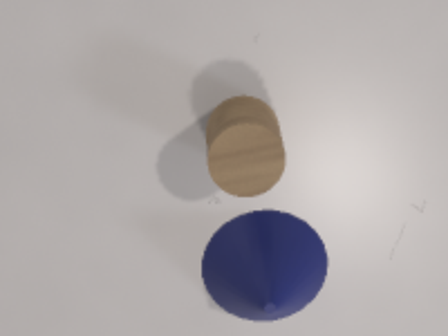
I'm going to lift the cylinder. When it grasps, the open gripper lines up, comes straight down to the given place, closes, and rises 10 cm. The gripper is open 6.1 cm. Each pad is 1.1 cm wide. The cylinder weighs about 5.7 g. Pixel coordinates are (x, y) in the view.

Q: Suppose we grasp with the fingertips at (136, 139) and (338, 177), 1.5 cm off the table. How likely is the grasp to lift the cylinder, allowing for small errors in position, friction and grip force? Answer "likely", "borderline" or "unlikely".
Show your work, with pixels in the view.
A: Way in: clear.
The fingers overlap it by 0.9 cm from their tips.
Width at the pads: 2.1 cm
Once gripped, the pads press on it head-on.
Weight: about 5.7 g
Center of mass: (244, 145), 0.3 cm horizontally from the middle of where it's gripped
The pads can hold that.
Answer: likely
